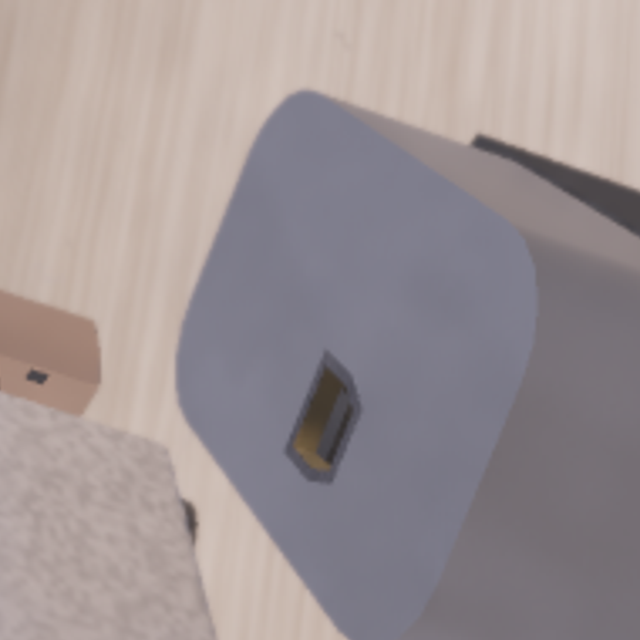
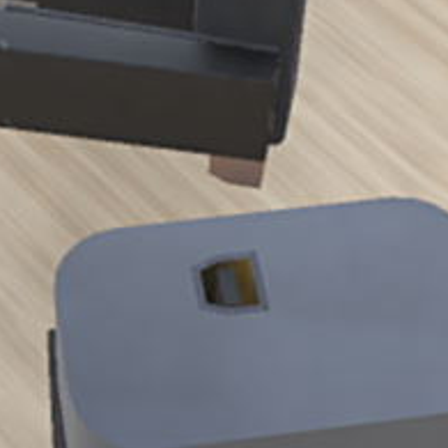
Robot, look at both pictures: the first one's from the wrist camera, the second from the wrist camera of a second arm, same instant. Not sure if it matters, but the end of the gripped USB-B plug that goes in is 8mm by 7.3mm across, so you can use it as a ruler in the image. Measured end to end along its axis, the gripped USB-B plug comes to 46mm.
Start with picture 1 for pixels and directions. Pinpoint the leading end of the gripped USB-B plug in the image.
(82, 380)
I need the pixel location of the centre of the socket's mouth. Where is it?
(325, 423)
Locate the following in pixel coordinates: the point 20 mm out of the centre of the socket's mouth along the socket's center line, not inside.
(127, 359)
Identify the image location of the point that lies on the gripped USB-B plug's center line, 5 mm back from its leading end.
(31, 364)
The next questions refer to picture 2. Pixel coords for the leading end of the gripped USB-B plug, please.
(238, 163)
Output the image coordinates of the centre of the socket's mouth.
(228, 284)
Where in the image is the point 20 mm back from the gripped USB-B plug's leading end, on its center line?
(247, 62)
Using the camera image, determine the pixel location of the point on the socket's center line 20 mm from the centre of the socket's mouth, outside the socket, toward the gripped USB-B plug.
(236, 196)
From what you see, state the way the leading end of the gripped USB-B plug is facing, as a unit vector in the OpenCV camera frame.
[-0.02, 0.64, 0.77]
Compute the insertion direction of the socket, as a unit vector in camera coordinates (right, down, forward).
[-0.02, 0.64, 0.77]
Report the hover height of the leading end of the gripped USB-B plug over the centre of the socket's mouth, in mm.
23
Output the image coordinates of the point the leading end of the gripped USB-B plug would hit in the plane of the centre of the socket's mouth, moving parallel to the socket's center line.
(230, 264)
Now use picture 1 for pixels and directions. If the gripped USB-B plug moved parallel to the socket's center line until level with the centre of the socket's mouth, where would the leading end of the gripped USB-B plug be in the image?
(308, 453)
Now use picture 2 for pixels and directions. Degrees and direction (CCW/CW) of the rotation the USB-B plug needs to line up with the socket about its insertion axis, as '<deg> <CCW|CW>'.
20 CCW
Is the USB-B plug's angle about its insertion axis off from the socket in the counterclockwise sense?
No.
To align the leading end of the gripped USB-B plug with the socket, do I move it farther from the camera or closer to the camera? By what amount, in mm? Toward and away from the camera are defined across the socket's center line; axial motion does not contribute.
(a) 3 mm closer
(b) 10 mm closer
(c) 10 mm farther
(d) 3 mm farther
a
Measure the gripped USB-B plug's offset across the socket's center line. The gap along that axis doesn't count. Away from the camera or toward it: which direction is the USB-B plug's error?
Away from the camera.
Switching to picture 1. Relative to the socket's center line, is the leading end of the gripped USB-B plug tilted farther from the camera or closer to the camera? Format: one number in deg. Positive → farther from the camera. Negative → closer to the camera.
0
